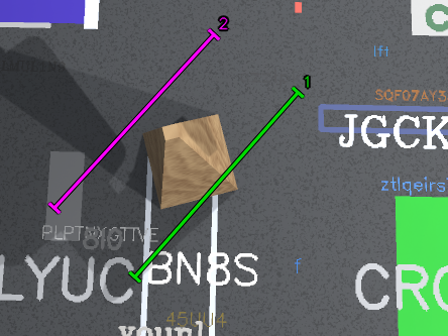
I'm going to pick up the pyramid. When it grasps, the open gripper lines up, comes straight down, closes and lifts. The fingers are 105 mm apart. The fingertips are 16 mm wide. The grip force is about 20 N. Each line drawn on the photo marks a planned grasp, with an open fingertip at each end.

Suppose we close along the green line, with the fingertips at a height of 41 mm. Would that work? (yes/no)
no
